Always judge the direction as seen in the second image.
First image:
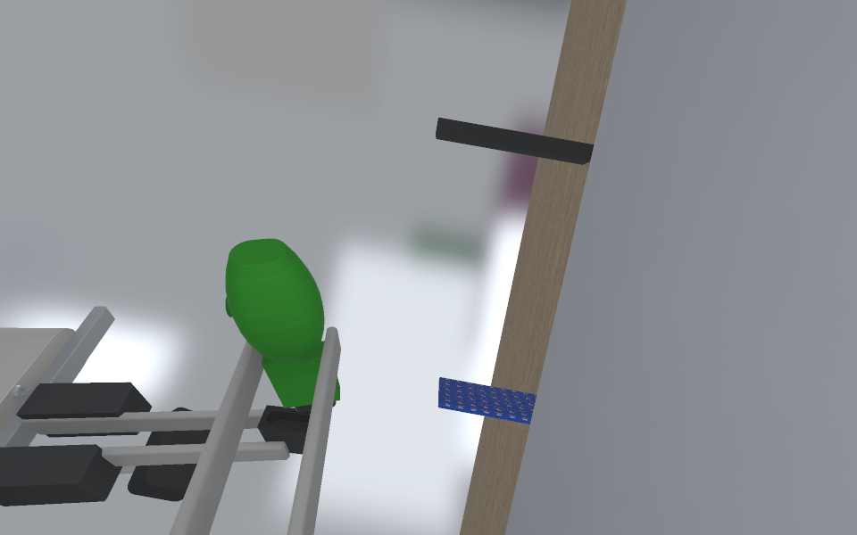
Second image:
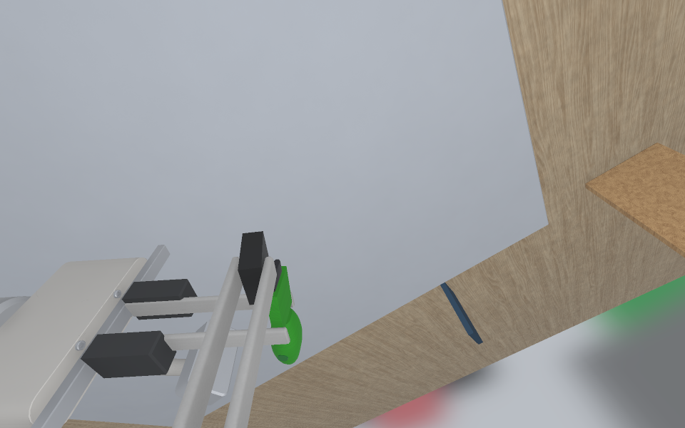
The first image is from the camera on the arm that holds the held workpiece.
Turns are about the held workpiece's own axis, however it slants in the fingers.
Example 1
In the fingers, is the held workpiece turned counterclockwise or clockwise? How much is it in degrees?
Clockwise, 6°
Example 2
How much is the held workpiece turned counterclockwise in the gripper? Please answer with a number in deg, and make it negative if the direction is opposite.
-6
